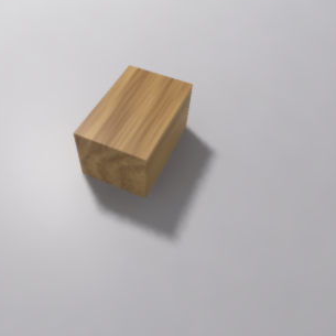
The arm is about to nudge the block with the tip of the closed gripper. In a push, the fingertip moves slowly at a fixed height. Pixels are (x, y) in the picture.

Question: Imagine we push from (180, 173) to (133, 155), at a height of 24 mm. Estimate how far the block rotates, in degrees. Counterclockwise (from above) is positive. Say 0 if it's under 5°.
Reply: -27
